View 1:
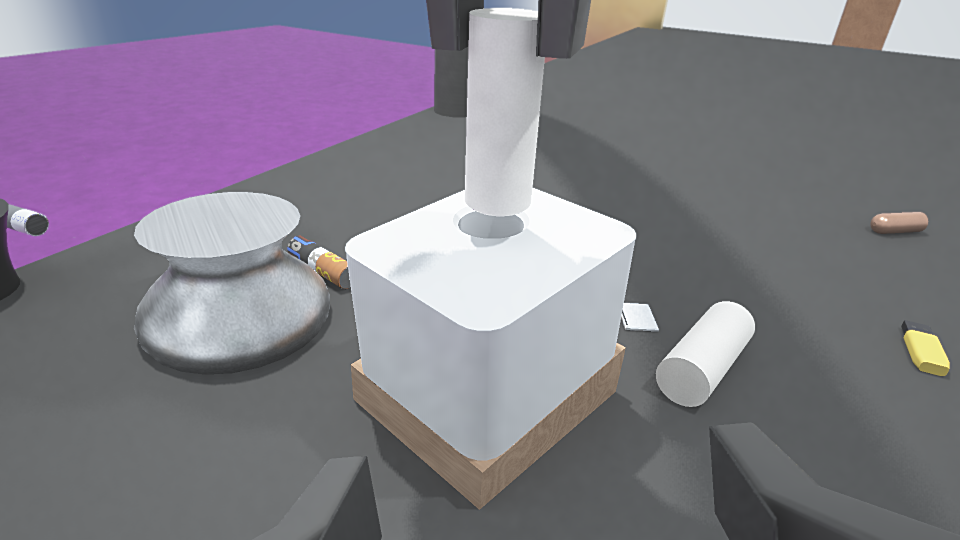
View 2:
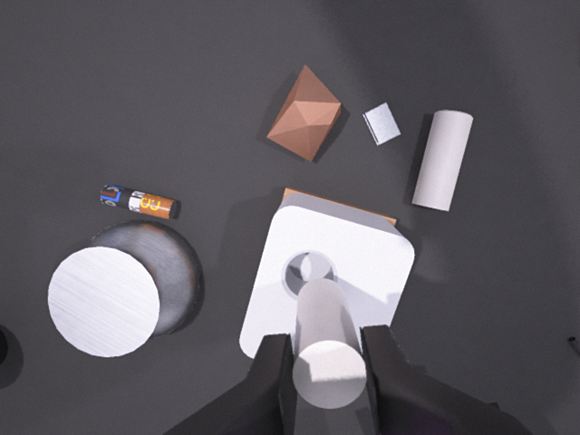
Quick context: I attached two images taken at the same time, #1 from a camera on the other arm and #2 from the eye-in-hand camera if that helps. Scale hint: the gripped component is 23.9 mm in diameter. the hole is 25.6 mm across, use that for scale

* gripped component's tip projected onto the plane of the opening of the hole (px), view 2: (321, 291)
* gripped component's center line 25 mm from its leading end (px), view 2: (324, 323)
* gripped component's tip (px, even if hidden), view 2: (321, 300)
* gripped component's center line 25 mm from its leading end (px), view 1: (501, 135)
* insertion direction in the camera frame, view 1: [-0.01, 0.84, 0.54]
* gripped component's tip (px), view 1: (497, 202)
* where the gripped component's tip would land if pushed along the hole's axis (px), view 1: (496, 232)
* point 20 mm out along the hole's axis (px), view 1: (492, 171)
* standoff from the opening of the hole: 1.20 cm
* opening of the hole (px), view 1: (491, 219)

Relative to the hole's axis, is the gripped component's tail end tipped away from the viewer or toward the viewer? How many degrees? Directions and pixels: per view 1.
1° away
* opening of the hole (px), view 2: (309, 277)

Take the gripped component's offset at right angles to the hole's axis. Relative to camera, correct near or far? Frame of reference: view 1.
Far

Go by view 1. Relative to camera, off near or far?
Near
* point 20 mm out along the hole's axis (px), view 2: (308, 292)
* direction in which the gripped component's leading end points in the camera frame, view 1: [-0.04, 0.85, 0.53]
